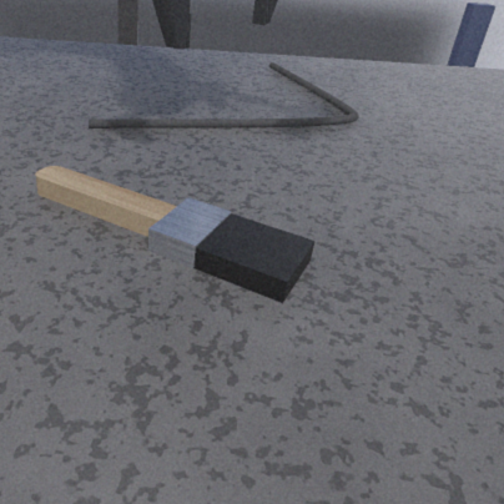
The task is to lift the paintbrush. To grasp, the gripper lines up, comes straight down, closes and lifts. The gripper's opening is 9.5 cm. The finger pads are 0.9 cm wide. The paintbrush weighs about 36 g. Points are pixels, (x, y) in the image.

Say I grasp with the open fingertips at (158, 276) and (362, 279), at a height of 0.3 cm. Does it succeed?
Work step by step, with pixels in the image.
Way in: clear.
The fingers overlap it by 0.9 cm from their tips.
They meet a corner or a slope.
That's too steep for friction to hold.
Answer: No.
